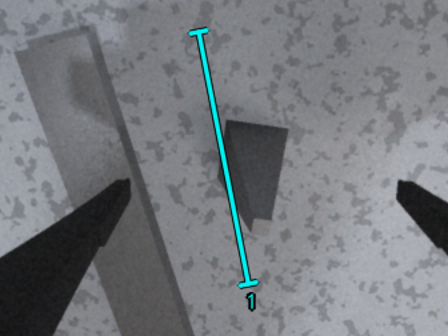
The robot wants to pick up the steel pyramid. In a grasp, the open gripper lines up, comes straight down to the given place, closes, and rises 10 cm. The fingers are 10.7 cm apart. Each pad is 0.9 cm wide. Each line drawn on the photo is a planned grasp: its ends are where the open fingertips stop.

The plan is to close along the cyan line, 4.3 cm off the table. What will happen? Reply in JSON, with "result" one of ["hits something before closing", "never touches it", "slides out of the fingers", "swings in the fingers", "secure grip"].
{"result": "slides out of the fingers"}
